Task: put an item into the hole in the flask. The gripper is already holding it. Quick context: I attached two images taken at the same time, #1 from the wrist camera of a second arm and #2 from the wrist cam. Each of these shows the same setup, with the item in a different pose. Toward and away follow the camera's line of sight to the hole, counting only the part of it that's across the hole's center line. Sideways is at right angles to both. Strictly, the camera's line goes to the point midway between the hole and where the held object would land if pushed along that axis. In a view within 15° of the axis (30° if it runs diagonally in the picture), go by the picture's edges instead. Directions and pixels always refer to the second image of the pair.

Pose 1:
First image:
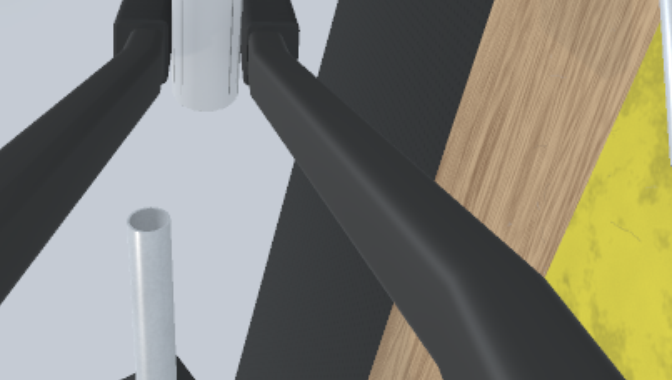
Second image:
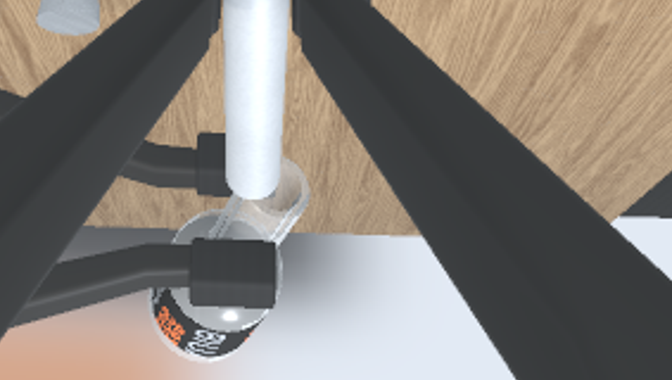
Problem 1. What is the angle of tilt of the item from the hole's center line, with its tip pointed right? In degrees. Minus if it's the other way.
14
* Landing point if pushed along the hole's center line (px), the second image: (217, 233)

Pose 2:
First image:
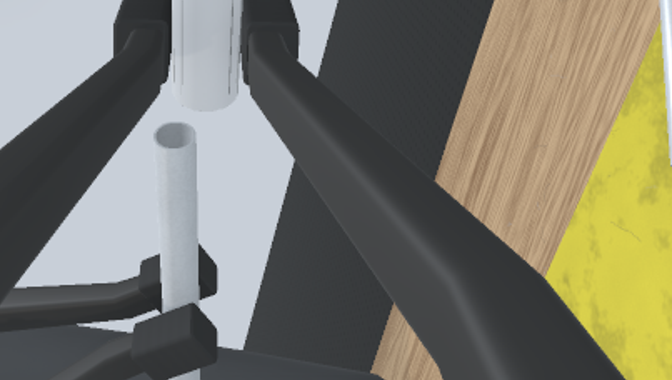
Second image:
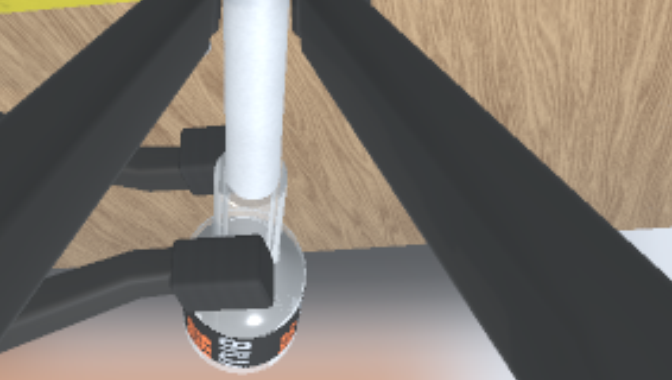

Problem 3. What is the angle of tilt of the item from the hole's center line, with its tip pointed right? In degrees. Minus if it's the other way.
2

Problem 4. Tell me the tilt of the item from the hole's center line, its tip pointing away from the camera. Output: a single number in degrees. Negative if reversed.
-1
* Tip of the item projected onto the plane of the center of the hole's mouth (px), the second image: (250, 207)

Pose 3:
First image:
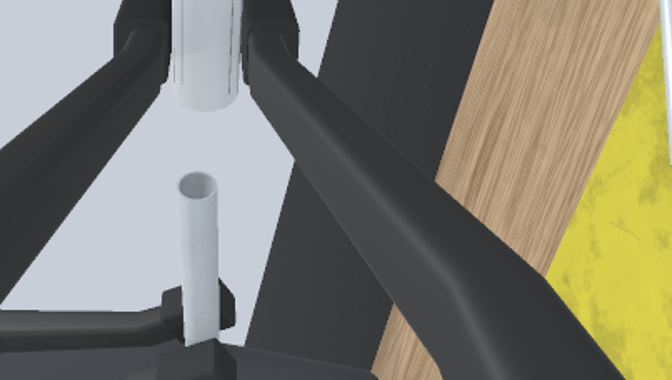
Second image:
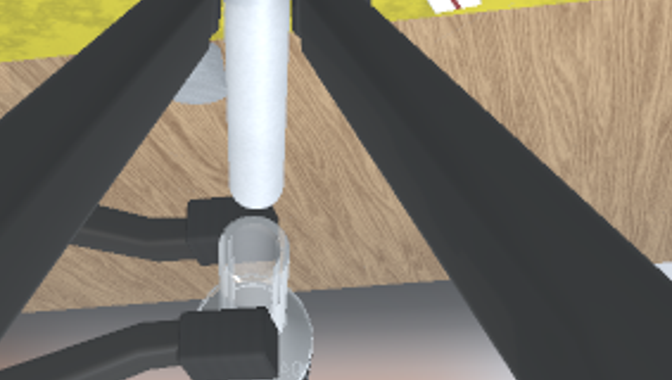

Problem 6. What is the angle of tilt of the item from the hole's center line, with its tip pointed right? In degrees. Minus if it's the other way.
1

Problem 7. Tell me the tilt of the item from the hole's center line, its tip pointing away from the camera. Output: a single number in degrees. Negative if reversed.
-2
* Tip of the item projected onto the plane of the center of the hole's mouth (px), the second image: (254, 255)

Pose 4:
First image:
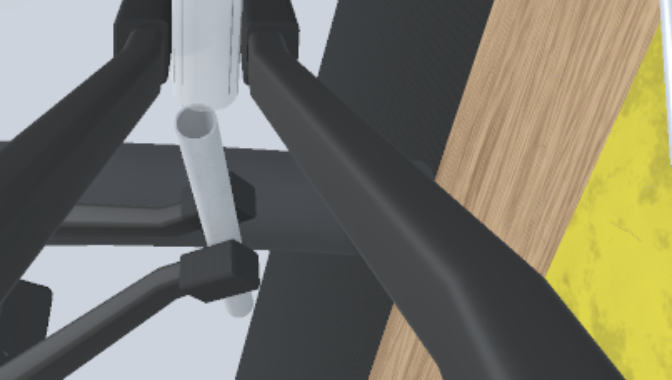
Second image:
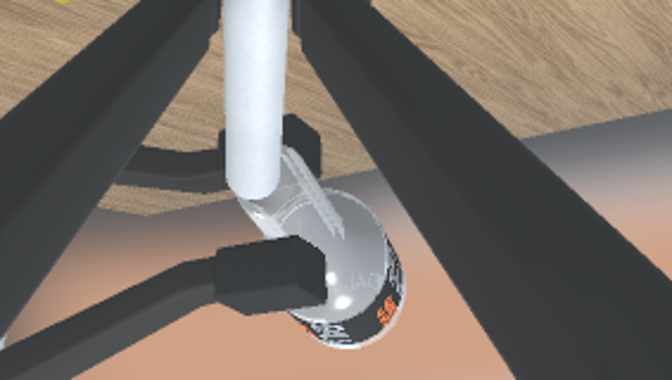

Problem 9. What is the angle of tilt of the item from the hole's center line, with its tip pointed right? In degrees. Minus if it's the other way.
-16

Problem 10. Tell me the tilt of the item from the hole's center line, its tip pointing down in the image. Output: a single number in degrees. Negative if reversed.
7
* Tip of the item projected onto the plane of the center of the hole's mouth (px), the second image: (264, 190)
